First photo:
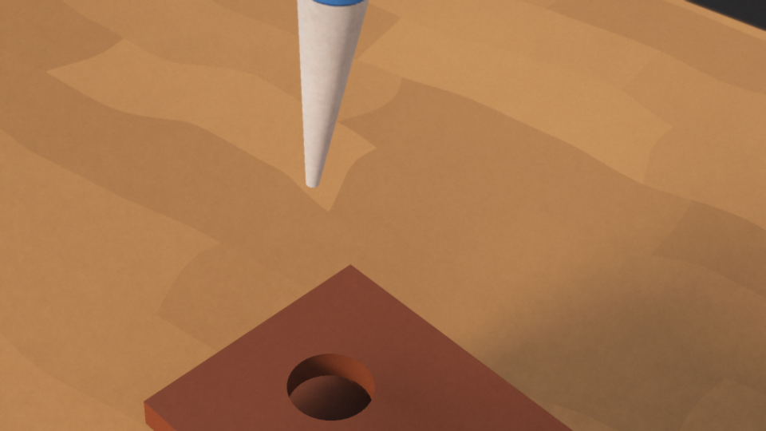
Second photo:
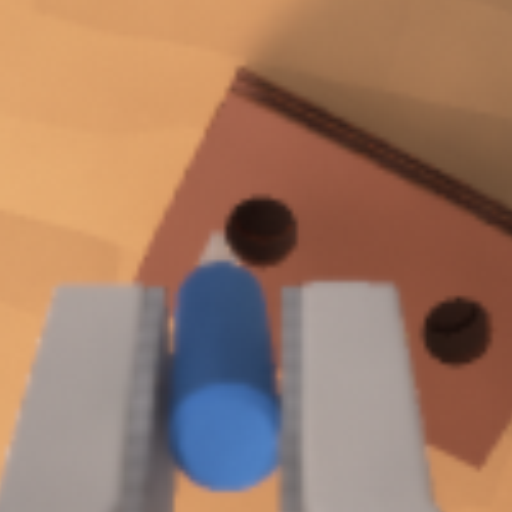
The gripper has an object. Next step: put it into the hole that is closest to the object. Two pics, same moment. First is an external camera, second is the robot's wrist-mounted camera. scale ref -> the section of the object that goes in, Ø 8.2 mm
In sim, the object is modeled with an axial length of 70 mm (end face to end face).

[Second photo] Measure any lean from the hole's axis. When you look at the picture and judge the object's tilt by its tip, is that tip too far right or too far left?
The tip is too far left.
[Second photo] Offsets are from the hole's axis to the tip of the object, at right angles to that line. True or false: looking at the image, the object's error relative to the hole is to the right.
False
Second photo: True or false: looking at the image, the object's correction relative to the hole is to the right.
True
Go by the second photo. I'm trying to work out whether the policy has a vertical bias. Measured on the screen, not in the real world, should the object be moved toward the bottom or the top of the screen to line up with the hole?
Bottom
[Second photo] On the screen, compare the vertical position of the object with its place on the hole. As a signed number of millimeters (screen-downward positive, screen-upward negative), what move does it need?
+6 mm
